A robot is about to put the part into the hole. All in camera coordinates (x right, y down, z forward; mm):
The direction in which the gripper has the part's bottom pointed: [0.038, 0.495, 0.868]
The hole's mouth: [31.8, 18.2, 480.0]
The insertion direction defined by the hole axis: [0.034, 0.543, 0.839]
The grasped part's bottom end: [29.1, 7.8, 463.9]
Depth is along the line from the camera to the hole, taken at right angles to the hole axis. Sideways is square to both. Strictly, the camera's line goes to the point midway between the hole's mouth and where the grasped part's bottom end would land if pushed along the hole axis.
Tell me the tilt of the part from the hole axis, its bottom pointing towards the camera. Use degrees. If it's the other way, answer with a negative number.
-3
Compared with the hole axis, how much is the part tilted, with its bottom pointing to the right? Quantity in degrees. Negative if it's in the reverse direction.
0
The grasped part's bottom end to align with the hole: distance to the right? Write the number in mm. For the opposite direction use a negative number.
2.0
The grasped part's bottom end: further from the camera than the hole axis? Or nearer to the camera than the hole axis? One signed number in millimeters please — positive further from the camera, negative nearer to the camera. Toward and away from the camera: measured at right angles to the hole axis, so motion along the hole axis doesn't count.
-0.2
